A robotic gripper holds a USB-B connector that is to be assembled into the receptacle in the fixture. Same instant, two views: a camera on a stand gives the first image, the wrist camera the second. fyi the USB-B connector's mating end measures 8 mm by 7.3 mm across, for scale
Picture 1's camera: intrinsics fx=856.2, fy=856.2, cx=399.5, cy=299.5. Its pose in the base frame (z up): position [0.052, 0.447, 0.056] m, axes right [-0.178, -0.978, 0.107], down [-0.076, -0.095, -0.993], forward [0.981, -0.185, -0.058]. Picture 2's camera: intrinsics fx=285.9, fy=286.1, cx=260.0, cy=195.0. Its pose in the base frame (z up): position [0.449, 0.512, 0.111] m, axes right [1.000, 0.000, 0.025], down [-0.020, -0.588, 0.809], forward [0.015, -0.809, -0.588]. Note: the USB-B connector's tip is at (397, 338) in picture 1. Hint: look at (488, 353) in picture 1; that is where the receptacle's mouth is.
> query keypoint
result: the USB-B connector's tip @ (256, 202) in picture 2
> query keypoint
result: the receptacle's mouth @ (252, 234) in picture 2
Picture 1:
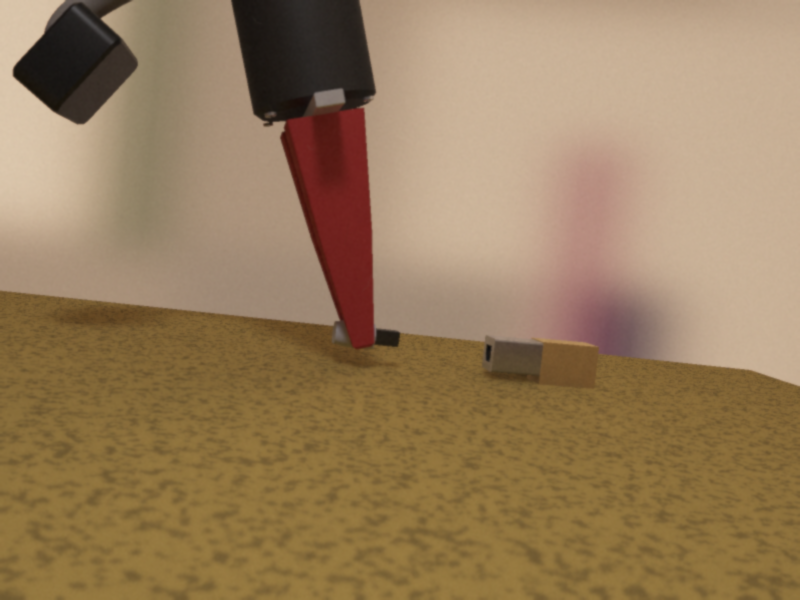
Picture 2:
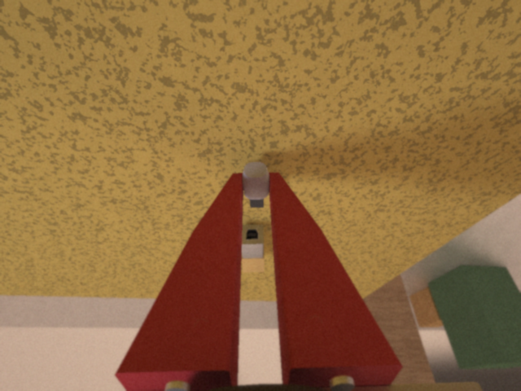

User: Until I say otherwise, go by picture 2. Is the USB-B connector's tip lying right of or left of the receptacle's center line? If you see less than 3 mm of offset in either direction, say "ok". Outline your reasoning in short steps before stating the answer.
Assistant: Leading end at (256, 202), receptacle at (252, 234)
Gap along the axis ≈ 43.9 mm
Pushed straight in, it lands at (257, 237)
Its miss has a component of 5.4 px right
Scale that way ≈ 1.38 px/mm
Offset = 5.4 / 1.38 = 3.9 mm
So: right
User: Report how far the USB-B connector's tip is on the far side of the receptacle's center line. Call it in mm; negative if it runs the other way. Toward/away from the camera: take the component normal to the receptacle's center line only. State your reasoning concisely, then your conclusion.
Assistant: Picture 2: leading end at (256, 202), receptacle at (252, 234)
Picture 1: leading end at (397, 338), receptacle at (488, 353)
Let g be the gap along the axis, d the offset away from picture 2's camera, and s the offset to the right in picture 2
s ≈ 3.9 mm
In picture 2 it looks 18.5 mm out along the axis: 0.47 g + 0.88 d - 0.02 s = 18.5
In picture 1 it looks 43.1 mm out along the axis: 0.96 g + 0.03 d + 0.29 s = 43.1
Solving: g = 43.8 mm, d = -2.3 mm
So: -2.3
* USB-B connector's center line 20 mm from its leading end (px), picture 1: (356, 334)
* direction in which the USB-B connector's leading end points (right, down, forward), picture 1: [0.97, 0.11, 0.20]
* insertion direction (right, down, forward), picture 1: [0.98, 0.09, 0.19]
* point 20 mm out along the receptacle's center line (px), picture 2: (251, 220)
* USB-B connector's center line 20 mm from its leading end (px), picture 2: (255, 182)
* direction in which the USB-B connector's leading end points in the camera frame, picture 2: [0.02, 0.57, 0.82]
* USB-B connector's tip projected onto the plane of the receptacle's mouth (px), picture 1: (486, 346)
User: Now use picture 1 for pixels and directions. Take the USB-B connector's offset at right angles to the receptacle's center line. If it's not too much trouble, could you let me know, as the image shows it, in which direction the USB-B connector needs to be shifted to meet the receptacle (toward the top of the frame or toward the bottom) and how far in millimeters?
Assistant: Toward the bottom of the frame, 3.0 mm
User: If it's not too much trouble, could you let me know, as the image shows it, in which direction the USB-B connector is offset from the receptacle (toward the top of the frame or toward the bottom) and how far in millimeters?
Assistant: Toward the top of the frame, 3.0 mm
